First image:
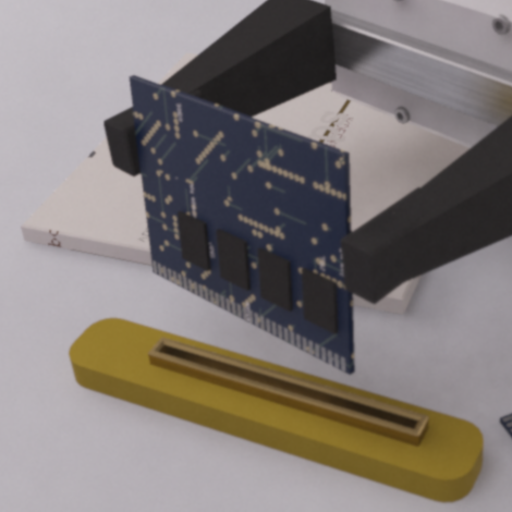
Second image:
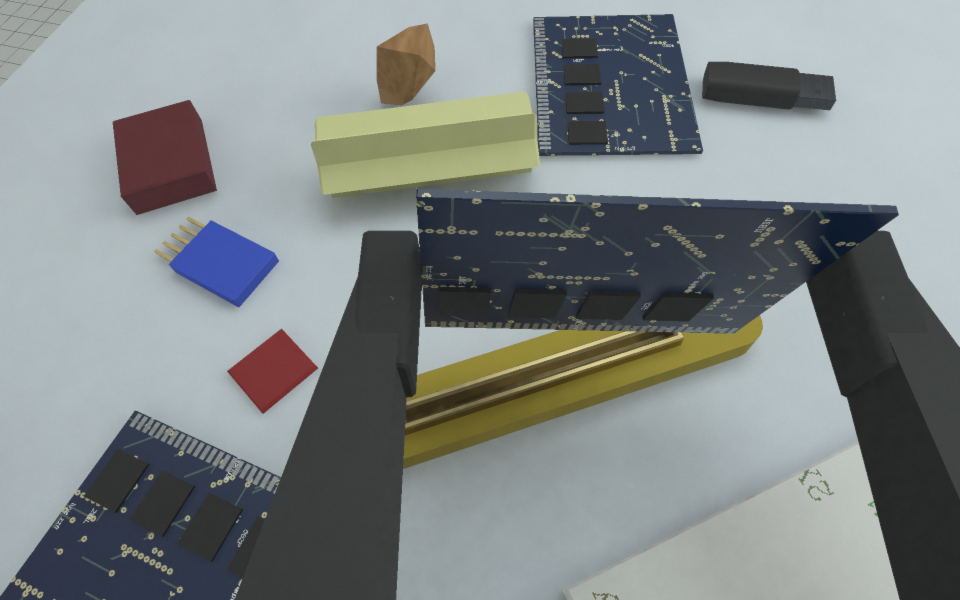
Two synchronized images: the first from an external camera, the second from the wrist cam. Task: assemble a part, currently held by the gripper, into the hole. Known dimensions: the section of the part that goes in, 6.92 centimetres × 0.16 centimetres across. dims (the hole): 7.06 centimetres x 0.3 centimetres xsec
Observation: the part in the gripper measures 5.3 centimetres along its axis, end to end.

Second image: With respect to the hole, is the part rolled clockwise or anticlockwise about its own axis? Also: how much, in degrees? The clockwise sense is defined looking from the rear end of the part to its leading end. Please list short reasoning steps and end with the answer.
Across its leading end, its midline runs from (431, 323) to (727, 330)
Matched to the hole, that would run from (437, 369) to (713, 288)
So it's rolled about 18° clockwise
Answer: clockwise, 18 deg

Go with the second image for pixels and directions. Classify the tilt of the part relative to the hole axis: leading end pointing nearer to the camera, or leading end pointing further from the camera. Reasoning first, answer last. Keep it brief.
Leading end at (581, 327)
50 mm back along its center line: (655, 212)
If it were straight, that would be at (617, 176)
The difference has a component of 26.9 px nearer to the camera
At about 5.24 px/mm, that's 26.9 / 5.24 = 5.1 mm
Its rear end leans asin(5.1 / 50) = 6° that way, so its leading end points further from the camera
Answer: further

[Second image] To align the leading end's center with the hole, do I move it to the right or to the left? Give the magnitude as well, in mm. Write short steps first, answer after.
Leading end at (581, 327), hole at (542, 370)
Gap along the axis ≈ 18.1 mm
Pushed straight in, it lands at (573, 360)
Its miss has a component of 28.6 px to the right
Scale that way ≈ 4.08 px/mm
Offset = 28.6 / 4.08 = 7.0 mm
Answer: left, 7.0 mm

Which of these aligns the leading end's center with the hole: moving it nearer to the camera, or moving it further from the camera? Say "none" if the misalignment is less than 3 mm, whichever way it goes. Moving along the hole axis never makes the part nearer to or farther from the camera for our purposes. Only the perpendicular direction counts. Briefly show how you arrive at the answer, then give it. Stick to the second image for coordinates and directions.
The second image: leading end at (581, 327), hole at (542, 370)
The first image: leading end at (246, 319), hole at (283, 382)
Let g be the gap along the axis, d the offset away from the second image's camera, and s the offset to the right in the second image
s ≈ 7.0 mm
In the second image it looks 10.8 mm out along the axis: 0.39 g + 0.92 d - 0.05 s = 10.8
In the first image it looks 16.0 mm out along the axis: 0.72 g - 0.31 d + 0.62 s = 16.0
Solving: g = 18.1 mm, d = 4.4 mm
Answer: nearer

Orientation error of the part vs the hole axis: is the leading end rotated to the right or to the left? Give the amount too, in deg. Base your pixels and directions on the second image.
left, 7 deg

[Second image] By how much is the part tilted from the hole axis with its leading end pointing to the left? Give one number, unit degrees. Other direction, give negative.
7
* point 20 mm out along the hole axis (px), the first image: (276, 322)
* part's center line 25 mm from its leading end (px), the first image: (239, 226)
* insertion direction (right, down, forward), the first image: [0.02, 0.79, 0.61]
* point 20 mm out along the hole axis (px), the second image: (547, 334)
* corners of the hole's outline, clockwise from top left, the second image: (402, 409), (669, 323), (674, 333), (405, 420)
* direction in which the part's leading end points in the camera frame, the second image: [-0.06, 0.38, 0.92]
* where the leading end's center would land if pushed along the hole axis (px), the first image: (253, 374)
